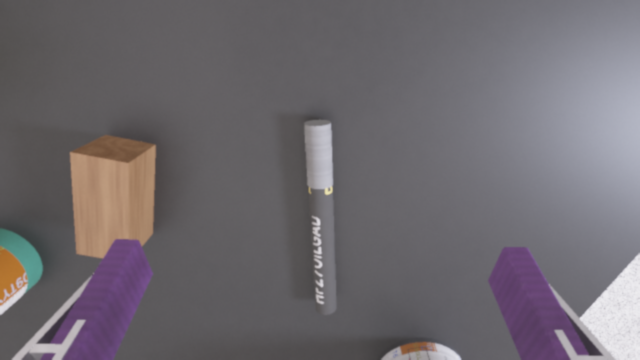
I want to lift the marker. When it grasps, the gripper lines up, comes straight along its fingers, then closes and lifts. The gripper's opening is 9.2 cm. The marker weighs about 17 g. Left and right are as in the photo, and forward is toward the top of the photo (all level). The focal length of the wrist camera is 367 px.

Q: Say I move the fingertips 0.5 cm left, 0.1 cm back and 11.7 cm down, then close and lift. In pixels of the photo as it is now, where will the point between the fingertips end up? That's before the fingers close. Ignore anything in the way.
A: (313, 139)

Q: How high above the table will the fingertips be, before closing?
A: 2.6 cm

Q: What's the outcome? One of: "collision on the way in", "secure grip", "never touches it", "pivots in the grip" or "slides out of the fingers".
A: never touches it
